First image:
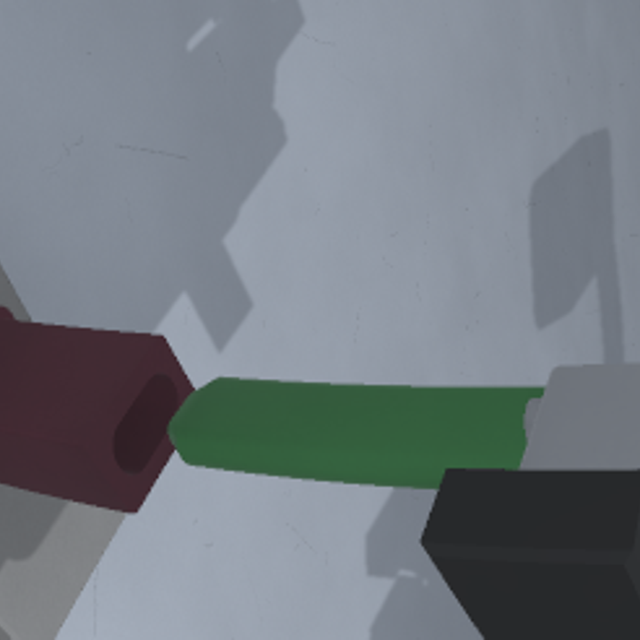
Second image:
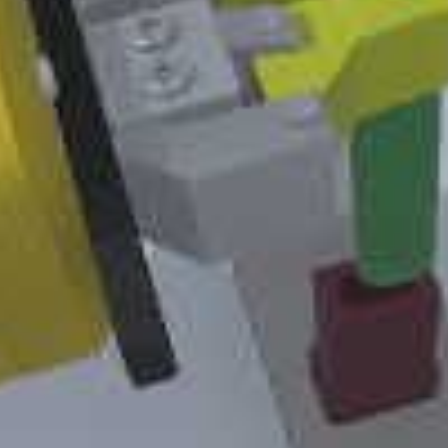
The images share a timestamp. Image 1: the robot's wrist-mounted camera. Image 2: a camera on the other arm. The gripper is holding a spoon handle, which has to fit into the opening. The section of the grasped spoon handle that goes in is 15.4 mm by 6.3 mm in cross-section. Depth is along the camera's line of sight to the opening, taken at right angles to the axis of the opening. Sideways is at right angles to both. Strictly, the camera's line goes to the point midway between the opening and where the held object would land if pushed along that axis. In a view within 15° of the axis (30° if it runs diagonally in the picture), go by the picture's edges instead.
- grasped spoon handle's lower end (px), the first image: [186, 417]
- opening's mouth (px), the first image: [146, 423]
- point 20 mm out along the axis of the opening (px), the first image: [261, 436]
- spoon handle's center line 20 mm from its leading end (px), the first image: [300, 429]
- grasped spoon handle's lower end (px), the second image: [396, 275]
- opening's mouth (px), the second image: [377, 284]
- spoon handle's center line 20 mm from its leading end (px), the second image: [395, 217]
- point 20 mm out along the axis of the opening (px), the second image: [379, 230]
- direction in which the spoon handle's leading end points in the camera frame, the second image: [0.09, 0.39, 0.92]
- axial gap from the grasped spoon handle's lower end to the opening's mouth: 4.5 mm
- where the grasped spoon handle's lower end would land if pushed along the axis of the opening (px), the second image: [395, 286]
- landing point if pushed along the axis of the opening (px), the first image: [162, 415]

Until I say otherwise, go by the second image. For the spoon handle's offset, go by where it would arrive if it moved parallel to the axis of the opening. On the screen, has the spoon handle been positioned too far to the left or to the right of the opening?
It has been positioned too far to the right.

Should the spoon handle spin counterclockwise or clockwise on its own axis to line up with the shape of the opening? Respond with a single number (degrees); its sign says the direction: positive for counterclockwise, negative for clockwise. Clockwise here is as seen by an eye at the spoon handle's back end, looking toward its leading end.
3

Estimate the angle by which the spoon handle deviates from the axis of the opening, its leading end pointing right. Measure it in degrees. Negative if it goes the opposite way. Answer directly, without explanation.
2

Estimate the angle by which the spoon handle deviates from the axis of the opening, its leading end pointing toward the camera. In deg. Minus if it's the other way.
1

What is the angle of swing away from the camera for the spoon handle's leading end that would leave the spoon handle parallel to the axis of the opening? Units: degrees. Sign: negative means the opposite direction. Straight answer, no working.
1
